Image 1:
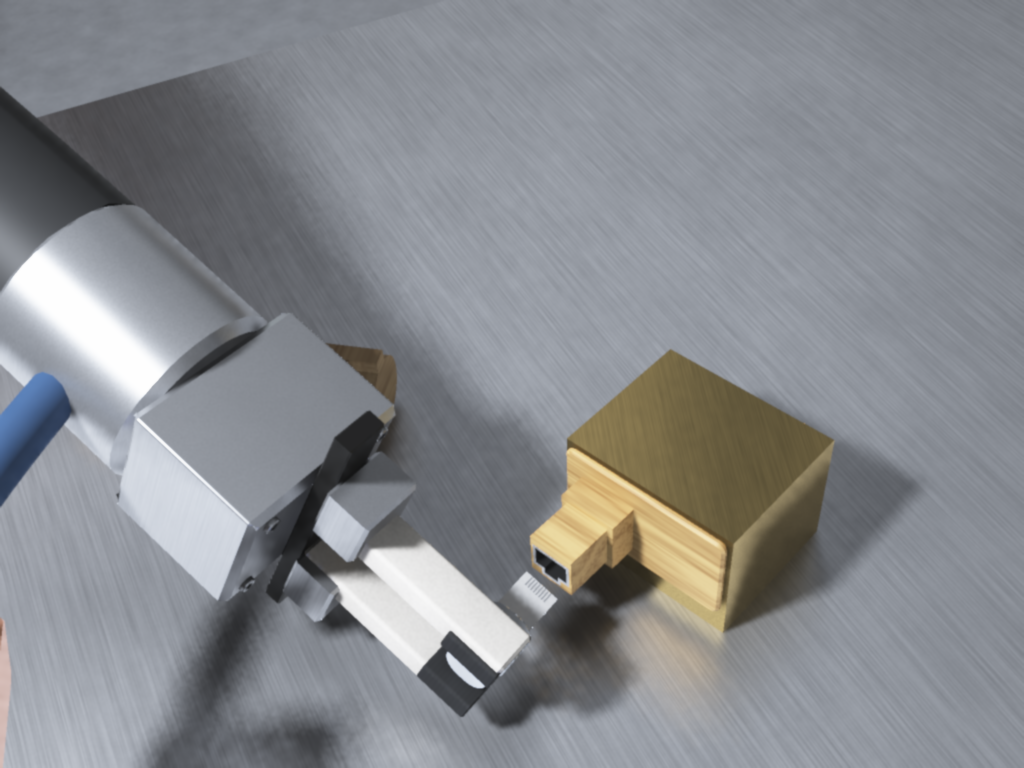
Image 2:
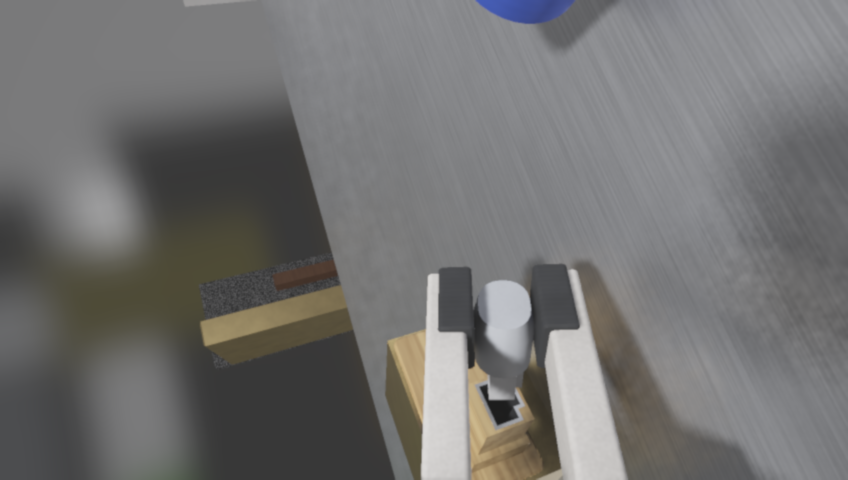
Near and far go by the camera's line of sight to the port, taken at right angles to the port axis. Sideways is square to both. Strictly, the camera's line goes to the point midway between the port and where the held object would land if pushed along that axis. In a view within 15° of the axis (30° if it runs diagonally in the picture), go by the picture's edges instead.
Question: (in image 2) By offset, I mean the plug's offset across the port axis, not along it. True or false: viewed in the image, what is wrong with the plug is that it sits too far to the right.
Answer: False

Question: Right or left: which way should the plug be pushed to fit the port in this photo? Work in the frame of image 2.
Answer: It should be pushed to the right.

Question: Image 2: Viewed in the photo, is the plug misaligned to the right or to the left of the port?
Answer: Left

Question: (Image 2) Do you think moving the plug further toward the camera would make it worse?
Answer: No

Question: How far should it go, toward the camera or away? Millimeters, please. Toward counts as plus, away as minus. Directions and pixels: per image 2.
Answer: +1.9 mm

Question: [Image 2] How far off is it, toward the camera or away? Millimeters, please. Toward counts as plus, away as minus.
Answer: -1.9 mm

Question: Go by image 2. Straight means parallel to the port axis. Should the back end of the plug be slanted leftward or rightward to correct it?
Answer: It should be slanted rightward.

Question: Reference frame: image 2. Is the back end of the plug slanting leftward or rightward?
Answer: It slants leftward.

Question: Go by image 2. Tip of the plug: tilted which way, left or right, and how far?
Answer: 10° to the right

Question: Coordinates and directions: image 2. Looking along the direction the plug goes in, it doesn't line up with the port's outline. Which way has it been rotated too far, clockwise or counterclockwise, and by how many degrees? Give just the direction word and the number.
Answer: clockwise 23
